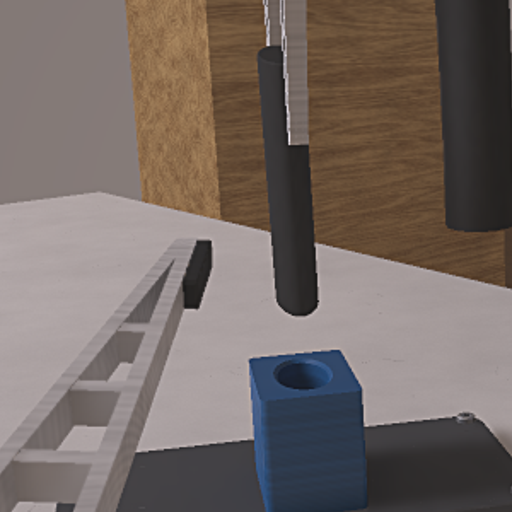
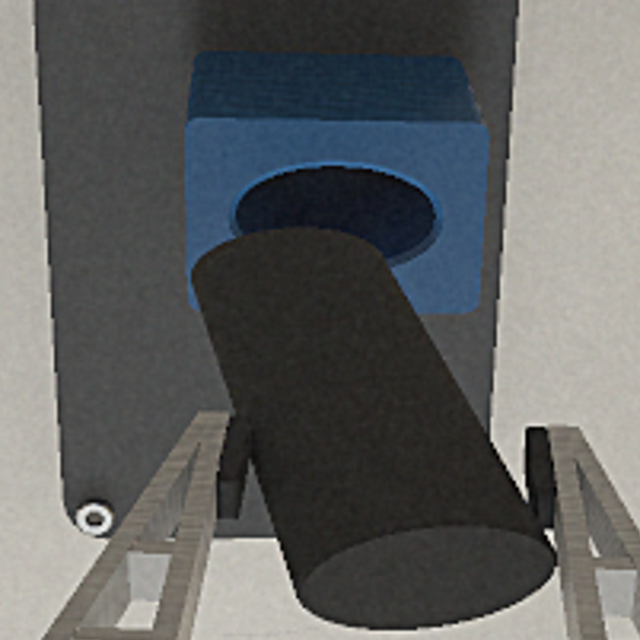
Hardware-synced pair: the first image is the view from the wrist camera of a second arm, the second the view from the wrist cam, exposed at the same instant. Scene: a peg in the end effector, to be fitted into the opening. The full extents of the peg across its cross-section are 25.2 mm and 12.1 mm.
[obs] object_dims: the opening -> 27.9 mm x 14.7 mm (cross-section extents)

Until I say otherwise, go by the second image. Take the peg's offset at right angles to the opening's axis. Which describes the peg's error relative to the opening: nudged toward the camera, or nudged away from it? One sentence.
It's nudged toward the camera.

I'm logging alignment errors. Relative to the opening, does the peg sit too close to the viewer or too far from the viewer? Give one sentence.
It sits too close to the viewer.

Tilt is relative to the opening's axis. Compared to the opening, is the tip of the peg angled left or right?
Left.

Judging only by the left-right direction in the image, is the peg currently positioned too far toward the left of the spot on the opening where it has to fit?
Yes

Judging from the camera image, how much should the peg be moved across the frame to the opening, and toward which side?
6.8 mm toward the right

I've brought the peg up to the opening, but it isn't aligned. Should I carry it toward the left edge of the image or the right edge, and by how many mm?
The right edge, 6.8 mm

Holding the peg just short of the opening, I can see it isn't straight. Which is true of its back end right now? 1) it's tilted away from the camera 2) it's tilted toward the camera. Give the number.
1
